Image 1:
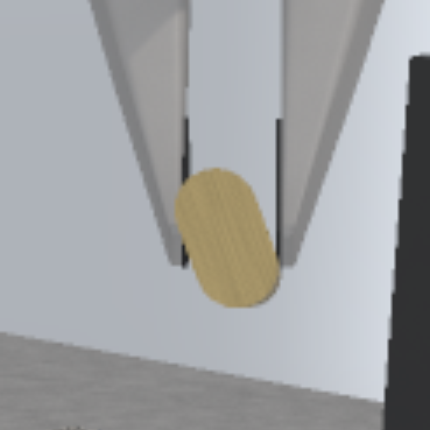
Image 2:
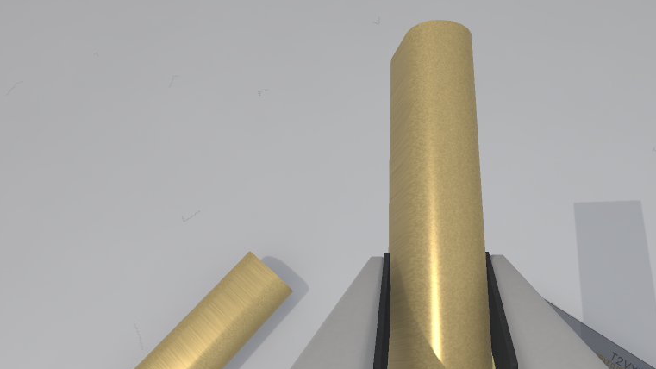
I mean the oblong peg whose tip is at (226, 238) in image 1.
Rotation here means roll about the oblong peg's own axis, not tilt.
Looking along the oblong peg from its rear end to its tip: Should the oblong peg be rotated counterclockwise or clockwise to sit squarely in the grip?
counterclockwise
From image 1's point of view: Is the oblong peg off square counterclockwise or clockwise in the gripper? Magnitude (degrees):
counterclockwise, 20.0°
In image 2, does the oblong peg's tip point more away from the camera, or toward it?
away
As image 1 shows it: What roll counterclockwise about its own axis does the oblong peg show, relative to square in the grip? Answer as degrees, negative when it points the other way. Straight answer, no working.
+20.0
